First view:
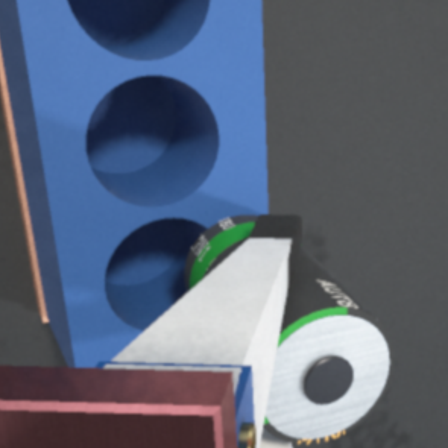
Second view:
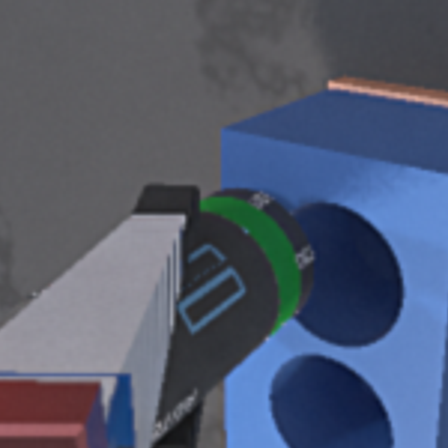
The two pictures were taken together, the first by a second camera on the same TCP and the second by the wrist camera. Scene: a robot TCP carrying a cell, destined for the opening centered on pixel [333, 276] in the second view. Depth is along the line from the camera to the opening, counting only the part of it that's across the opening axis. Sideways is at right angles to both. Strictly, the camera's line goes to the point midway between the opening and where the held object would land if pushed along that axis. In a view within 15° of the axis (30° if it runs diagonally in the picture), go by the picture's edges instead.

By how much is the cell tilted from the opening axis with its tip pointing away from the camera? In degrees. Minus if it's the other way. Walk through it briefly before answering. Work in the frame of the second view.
If it were straight, the cell would be seen about 43° from end-on
It's seen about 38° from end-on
Its back end leans 43 - 38 = 5° closer to the camera, so its tip points farther from the camera
Final answer: 5
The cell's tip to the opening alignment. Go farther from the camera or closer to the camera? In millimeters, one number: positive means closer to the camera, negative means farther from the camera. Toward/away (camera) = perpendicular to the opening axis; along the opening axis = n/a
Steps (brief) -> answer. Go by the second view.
The second view: tip at (248, 257), opening at (333, 276)
The first view: tip at (242, 269), opening at (168, 276)
Let g be the gap along the axis, d the offset away from the second view's camera, and s the offset downward in the second view
s ≈ -13.6 mm
In the second view it looks 13.2 mm out along the axis: 0.62 g + 0.78 d + 0.05 s = 13.2
In the first view it looks 16.7 mm across the axis (right is positive): 0.99 d - 0.16 s = 16.7
Solving: g = 3.9 mm, d = 14.7 mm
Final answer: 14.7
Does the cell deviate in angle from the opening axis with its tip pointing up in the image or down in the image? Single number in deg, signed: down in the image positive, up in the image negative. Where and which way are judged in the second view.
-4
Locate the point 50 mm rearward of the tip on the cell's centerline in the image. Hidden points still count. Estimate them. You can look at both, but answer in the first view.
(308, 353)
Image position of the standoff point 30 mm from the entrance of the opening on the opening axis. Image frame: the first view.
(208, 321)
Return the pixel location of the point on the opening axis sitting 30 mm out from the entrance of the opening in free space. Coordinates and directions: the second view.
(252, 332)
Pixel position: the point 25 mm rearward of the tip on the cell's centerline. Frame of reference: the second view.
(187, 301)
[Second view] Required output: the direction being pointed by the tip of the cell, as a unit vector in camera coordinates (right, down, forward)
[0.46, -0.33, 0.82]
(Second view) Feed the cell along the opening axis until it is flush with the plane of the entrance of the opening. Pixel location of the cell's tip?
(258, 251)
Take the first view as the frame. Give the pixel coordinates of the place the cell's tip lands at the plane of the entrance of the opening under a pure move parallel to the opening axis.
(237, 264)
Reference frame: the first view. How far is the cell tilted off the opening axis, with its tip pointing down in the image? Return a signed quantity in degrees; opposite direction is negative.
-5
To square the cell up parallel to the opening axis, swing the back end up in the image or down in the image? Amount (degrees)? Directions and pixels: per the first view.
up, 5°
